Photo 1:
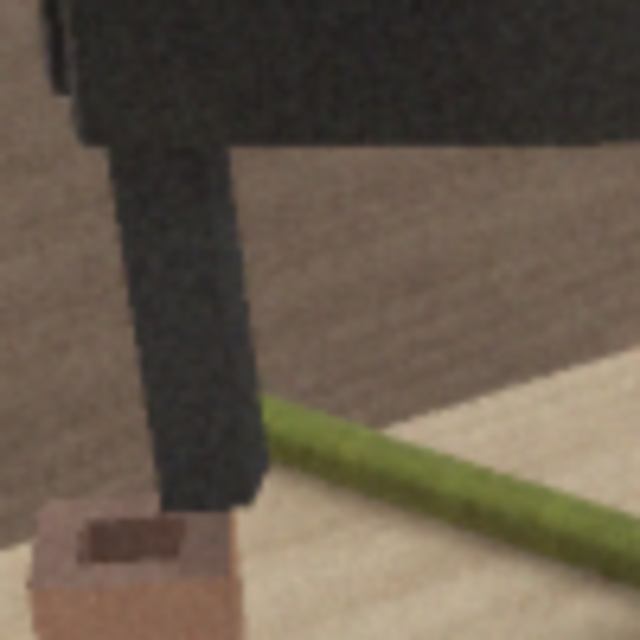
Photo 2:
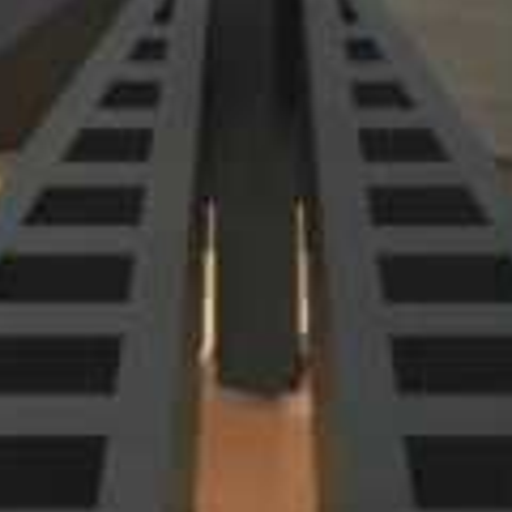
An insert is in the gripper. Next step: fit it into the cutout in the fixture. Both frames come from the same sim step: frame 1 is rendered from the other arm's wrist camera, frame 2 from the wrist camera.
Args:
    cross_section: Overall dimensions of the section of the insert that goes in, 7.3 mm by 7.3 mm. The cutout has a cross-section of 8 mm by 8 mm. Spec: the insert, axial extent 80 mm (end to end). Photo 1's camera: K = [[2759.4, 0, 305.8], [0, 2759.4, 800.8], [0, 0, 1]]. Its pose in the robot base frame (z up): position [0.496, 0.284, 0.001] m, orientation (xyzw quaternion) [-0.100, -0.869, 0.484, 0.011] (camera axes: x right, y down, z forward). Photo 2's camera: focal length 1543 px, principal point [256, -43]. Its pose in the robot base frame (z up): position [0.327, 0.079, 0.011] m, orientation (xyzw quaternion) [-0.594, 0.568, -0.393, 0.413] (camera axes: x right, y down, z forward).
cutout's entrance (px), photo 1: [132, 538]
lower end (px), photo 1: [216, 489]
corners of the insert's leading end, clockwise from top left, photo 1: [181, 469], [269, 467], [251, 510], [161, 511]
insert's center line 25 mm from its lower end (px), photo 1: [173, 189]
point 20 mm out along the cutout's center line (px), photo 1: [102, 304]
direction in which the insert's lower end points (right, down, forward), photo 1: [0.11, 0.83, 0.54]
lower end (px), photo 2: [258, 376]
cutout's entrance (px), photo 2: [271, 367]
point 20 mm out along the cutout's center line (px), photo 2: [271, 217]
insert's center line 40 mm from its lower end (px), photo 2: [255, 45]
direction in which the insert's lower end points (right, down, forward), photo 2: [0.01, 0.95, 0.32]
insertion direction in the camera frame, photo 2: [0.00, 0.94, 0.35]
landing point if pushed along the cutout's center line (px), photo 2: [258, 404]
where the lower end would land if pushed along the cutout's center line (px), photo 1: [220, 531]
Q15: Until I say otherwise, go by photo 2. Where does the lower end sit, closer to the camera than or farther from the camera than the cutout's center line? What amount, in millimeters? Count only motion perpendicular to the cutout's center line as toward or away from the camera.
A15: closer, 7.0 mm
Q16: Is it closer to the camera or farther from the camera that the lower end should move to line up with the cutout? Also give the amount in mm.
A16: farther, 7.0 mm
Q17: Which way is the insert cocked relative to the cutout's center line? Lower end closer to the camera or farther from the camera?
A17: closer
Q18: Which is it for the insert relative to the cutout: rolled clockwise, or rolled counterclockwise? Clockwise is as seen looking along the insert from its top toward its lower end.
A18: clockwise
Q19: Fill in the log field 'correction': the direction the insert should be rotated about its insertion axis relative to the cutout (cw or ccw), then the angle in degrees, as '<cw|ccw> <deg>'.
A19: ccw 11
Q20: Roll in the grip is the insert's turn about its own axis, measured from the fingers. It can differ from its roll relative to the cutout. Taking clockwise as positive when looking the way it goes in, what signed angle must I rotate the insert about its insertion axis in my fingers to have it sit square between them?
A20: -24°
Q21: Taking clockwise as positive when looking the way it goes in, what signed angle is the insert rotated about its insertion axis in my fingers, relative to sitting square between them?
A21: 24°
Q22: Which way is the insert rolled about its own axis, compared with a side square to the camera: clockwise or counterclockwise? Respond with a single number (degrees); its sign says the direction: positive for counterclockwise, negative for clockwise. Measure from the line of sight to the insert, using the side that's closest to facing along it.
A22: -24
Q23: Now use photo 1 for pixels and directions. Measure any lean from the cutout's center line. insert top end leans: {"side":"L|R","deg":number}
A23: {"side":"L","deg":2}
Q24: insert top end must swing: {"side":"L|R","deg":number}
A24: {"side":"R","deg":2}
